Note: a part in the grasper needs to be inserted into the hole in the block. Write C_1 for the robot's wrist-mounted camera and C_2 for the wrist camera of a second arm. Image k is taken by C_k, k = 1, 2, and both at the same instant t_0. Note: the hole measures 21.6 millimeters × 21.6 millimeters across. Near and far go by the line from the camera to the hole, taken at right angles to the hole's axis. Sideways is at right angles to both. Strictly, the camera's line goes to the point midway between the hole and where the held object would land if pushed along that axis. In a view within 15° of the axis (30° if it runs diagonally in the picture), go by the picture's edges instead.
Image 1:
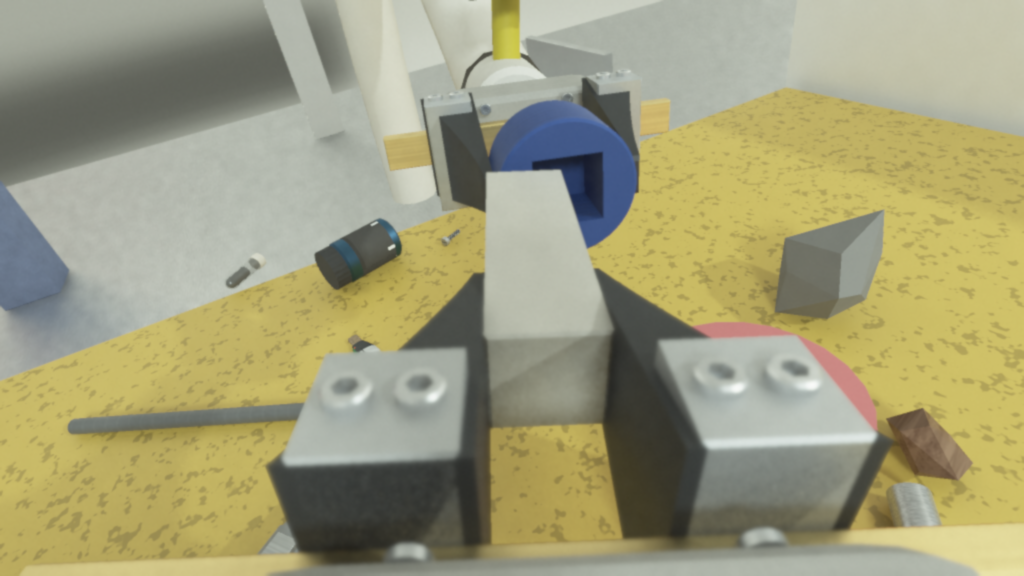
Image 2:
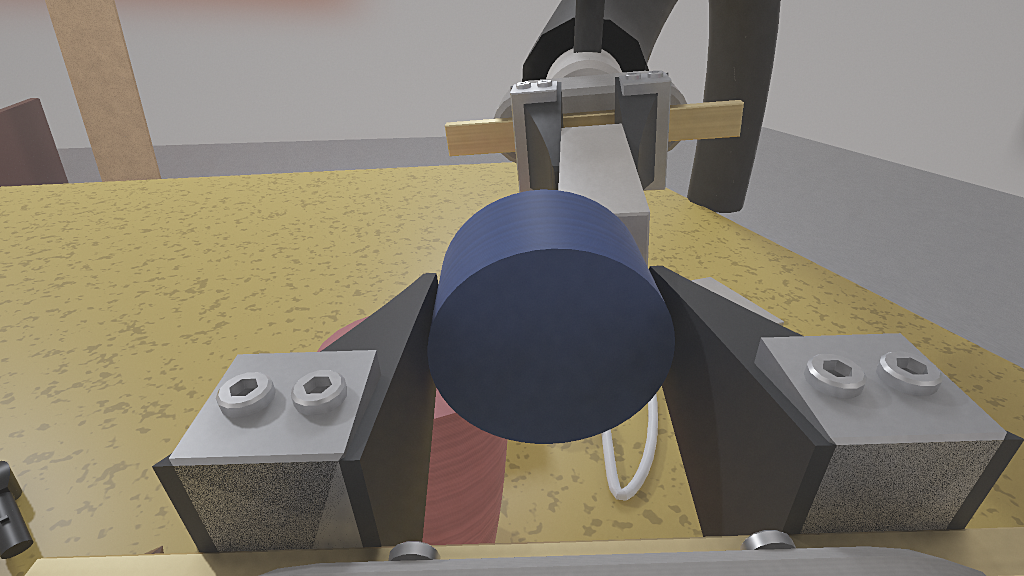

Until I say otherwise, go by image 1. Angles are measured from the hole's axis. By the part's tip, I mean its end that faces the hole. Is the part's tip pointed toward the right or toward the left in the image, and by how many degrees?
Toward the right, 6.0°
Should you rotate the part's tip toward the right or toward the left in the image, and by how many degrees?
Toward the left, 6.0°
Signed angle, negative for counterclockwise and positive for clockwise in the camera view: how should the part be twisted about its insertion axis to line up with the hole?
-4.0°
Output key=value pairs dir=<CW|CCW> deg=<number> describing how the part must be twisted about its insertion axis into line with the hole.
dir=CCW deg=4.0
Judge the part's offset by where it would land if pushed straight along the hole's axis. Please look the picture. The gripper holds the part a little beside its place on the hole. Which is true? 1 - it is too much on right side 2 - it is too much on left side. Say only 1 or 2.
2
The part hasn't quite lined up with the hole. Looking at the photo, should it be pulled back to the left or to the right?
It should be pulled back to the right.
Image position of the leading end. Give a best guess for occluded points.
(523, 204)
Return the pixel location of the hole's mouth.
(569, 191)
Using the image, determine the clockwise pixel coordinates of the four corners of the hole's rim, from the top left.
(531, 161), (603, 151), (603, 218), (536, 228)
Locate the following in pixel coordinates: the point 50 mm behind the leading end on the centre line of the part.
(536, 297)
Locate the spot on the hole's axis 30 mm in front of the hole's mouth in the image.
(596, 231)
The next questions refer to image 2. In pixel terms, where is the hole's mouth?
(539, 281)
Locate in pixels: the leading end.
(603, 255)
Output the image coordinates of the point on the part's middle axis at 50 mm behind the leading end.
(594, 180)
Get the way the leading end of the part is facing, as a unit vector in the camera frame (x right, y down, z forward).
[-0.10, 0.52, -0.85]
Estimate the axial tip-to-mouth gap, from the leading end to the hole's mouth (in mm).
9 mm
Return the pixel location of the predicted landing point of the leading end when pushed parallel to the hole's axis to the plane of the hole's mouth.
(610, 274)
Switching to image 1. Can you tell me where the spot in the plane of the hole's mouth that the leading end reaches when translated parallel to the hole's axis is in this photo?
(519, 194)
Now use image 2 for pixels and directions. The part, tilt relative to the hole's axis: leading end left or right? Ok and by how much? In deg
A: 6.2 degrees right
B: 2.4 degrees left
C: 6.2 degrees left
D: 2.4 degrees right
C
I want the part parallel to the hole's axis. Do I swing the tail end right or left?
Left
